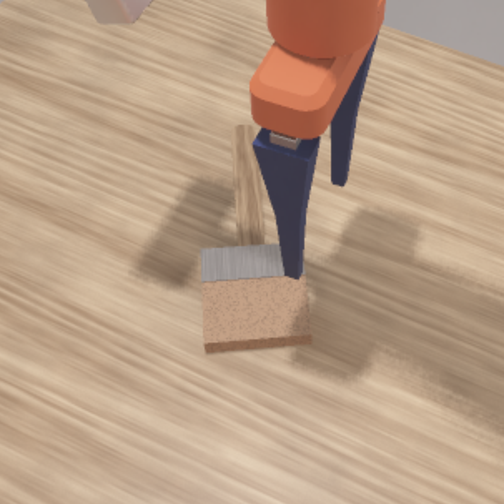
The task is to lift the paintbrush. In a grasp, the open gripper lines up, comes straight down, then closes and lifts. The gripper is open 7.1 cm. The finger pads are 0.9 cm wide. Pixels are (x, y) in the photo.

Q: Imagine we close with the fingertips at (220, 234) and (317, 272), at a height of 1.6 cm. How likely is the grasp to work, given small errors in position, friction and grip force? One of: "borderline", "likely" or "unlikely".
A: unlikely
